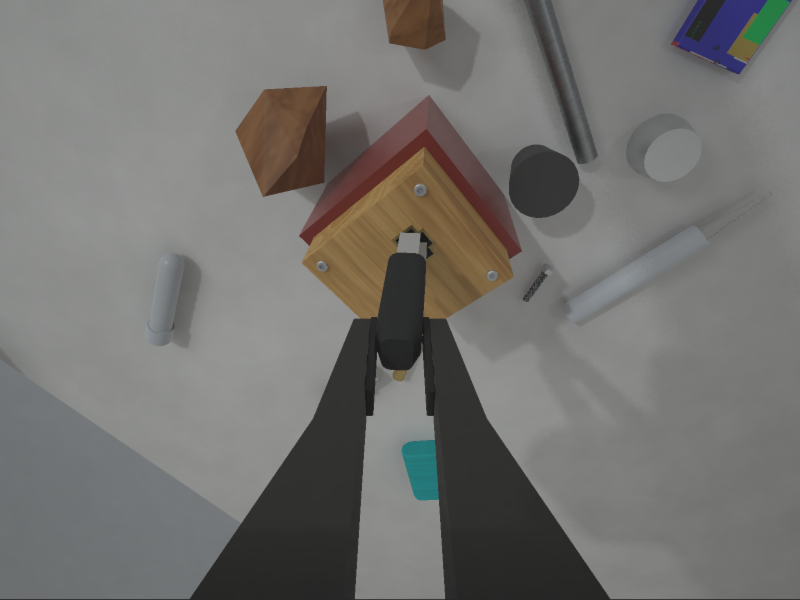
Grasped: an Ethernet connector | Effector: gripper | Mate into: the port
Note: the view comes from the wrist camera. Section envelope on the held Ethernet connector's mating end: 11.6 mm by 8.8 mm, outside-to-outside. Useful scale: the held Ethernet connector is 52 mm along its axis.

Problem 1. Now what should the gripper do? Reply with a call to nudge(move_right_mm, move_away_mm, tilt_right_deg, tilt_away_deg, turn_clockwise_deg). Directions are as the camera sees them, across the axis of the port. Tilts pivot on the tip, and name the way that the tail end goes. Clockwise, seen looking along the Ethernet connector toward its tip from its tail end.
nudge(1.5, 2.6, 1, -2, -40)
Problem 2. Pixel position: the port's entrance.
(414, 247)
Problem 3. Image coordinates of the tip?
(410, 248)
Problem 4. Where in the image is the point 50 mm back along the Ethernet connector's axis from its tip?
(397, 349)
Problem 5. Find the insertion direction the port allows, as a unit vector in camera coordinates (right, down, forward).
[0.07, -0.56, 0.83]
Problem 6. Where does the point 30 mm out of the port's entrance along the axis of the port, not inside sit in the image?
(410, 294)
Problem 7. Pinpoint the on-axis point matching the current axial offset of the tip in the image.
(413, 255)
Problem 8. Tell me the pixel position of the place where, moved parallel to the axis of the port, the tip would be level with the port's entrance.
(410, 239)
